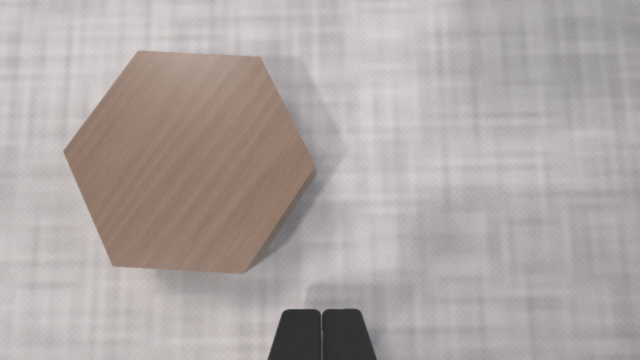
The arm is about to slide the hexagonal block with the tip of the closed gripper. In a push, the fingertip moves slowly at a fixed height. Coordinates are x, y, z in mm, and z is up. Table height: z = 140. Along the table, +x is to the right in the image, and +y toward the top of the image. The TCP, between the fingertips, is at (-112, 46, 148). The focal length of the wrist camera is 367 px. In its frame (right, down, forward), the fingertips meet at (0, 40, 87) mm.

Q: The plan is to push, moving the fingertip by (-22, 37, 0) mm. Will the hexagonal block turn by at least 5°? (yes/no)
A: no

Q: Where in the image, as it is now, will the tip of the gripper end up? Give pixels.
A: (232, 194)
